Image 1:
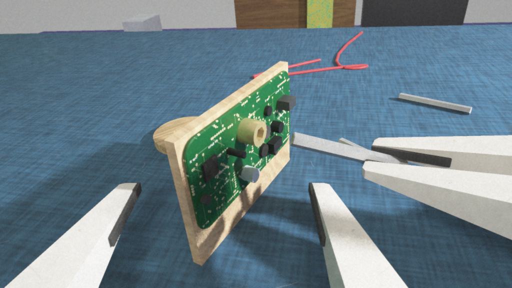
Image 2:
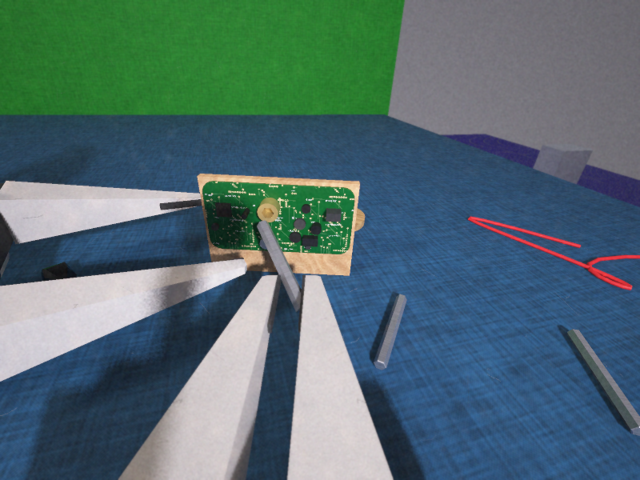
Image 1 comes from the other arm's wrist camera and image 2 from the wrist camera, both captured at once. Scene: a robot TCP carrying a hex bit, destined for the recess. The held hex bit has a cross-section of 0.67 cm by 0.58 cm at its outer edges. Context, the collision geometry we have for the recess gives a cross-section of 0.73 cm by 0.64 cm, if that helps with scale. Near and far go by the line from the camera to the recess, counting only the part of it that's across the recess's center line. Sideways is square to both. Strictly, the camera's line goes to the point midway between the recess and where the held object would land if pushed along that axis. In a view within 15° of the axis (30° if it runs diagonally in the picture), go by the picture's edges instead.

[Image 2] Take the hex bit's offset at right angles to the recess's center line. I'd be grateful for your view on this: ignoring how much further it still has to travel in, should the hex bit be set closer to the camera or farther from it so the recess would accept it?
farther
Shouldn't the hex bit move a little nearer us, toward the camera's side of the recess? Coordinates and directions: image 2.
No
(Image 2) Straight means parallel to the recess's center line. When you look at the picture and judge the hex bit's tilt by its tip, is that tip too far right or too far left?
The tip is too far left.
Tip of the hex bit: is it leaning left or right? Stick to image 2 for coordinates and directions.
Left.
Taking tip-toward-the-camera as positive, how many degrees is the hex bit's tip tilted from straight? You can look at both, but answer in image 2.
9 degrees
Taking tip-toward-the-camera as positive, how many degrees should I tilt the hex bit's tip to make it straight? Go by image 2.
-9 degrees
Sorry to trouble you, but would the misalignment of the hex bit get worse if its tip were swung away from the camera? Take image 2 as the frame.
No
